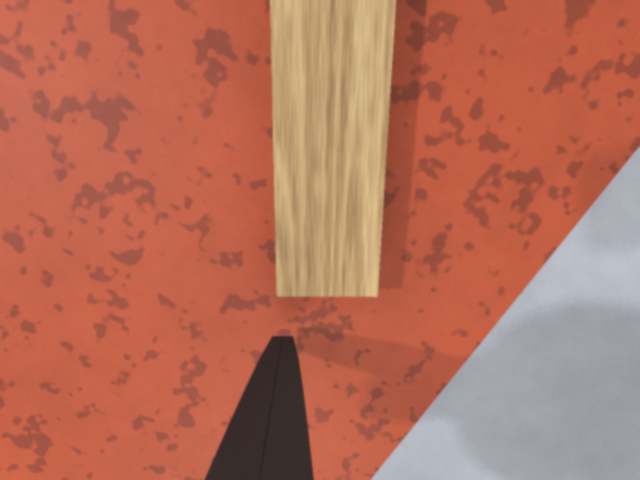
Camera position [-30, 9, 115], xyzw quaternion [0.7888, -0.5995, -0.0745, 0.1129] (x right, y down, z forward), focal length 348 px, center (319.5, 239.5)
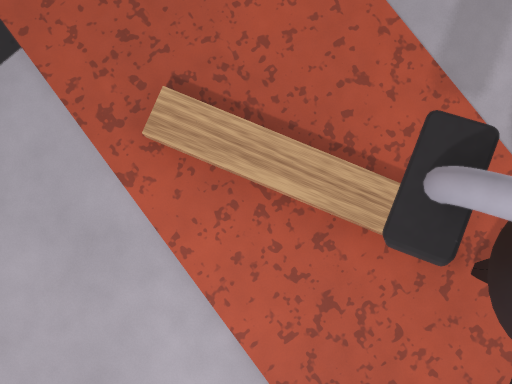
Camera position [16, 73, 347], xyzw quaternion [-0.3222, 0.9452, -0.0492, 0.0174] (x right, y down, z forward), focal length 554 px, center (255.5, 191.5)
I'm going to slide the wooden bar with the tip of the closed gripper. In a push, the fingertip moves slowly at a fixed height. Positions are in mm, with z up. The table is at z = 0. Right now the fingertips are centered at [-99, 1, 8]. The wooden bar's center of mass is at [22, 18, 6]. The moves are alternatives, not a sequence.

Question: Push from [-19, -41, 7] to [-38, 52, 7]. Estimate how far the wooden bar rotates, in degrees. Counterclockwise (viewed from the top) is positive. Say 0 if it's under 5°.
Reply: -35

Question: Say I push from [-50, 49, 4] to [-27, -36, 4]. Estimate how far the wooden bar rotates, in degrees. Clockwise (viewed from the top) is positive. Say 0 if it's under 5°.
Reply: -30

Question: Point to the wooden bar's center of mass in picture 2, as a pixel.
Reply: [302, 173]

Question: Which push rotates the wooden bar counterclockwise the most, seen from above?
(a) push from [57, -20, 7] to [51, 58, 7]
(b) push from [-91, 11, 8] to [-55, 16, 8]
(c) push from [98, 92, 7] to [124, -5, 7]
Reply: (a)

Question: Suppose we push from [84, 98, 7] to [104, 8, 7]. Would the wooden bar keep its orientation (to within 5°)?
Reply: No.

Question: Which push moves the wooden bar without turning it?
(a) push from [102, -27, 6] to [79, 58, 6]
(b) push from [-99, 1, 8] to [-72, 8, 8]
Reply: (b)
